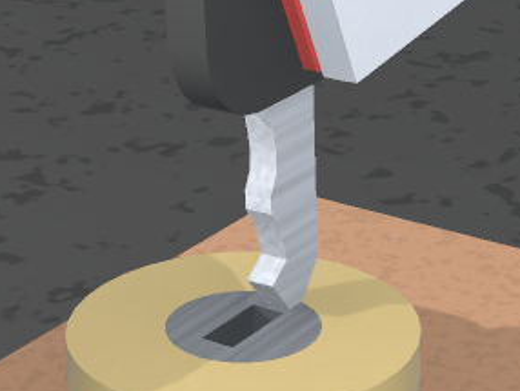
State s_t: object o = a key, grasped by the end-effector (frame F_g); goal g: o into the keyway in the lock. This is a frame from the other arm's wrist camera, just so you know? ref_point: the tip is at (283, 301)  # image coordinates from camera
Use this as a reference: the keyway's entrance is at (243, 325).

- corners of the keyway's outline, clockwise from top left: (201, 338), (253, 304), (284, 313), (232, 348)
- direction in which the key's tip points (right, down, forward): [0.04, 0.90, 0.44]
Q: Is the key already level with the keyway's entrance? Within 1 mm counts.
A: yes
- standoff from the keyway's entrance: 0.2 mm
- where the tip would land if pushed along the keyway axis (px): (283, 303)
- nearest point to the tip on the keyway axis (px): (243, 323)
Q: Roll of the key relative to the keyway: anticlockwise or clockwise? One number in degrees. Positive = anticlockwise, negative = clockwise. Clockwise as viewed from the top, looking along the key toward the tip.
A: 0
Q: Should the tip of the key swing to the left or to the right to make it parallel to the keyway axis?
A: left
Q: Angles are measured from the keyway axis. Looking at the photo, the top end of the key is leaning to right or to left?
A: left
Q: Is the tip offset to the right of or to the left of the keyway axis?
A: right
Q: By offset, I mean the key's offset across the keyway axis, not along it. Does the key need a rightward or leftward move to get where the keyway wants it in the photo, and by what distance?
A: Leftward, 3.4 mm
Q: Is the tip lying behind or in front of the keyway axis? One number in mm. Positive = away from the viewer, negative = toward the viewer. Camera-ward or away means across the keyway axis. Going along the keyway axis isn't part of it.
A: 4.1
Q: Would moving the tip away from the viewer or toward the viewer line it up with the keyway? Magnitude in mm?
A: 4.1 mm toward
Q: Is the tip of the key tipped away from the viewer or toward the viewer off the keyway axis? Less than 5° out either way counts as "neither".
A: neither
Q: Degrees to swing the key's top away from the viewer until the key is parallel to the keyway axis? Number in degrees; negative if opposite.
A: -1
